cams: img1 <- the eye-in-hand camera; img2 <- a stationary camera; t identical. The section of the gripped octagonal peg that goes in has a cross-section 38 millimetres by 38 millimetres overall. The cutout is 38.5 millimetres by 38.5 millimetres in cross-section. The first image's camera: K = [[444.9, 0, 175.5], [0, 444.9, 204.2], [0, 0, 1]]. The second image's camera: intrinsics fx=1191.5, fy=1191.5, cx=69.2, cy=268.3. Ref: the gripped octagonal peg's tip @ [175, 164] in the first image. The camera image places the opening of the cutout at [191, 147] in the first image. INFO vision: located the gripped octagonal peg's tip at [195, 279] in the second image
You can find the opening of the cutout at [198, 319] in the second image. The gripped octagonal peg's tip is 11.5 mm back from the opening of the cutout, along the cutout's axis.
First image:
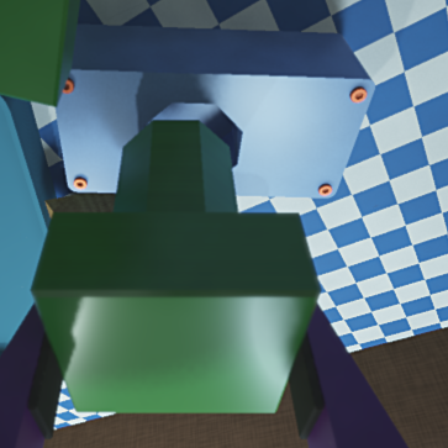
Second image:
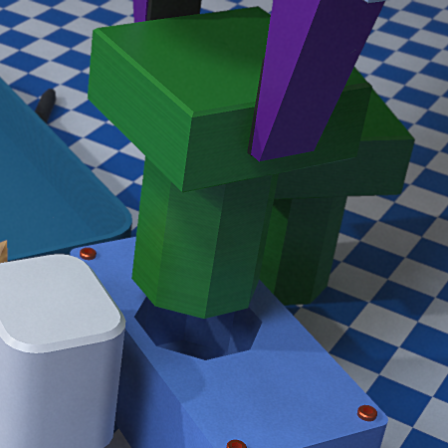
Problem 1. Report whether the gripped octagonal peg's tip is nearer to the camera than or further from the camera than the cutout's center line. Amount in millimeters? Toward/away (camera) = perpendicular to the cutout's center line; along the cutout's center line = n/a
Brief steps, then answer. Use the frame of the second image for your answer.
The second image: tip at [195, 279], cutout at [198, 319]
The first image: tip at [175, 164], cutout at [191, 147]
Let g be the gap along the axis, d the offset away from the second image's camera, and s the offset to the right in the second image
s ≈ -2.9 mm
In the second image it looks 12.4 mm out along the axis: 0.81 g + 0.59 d = 12.4
In the first image it looks 5.9 mm out along the axis: 0.58 g - 0.51 d - 0.63 s = 5.9
Solving: g = 11.6 mm, d = 5.2 mm
So: further, 5.2 mm
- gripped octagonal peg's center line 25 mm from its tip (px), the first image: [175, 211]
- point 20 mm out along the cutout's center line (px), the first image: [192, 180]
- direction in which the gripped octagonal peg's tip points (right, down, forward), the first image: [0.00, -0.68, 0.73]
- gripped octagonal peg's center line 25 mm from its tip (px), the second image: [205, 213]
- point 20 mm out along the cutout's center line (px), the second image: [206, 268]
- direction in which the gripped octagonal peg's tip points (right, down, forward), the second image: [-0.06, 0.82, 0.57]
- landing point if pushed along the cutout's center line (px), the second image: [191, 308]
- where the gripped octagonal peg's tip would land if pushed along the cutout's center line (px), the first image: [175, 146]
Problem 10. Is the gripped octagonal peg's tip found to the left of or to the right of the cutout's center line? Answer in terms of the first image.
left
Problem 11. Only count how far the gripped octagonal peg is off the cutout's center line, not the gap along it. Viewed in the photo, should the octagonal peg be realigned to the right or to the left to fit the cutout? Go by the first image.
Right
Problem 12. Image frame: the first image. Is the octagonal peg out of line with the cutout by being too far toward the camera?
Yes
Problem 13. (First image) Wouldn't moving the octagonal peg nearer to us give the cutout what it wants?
No
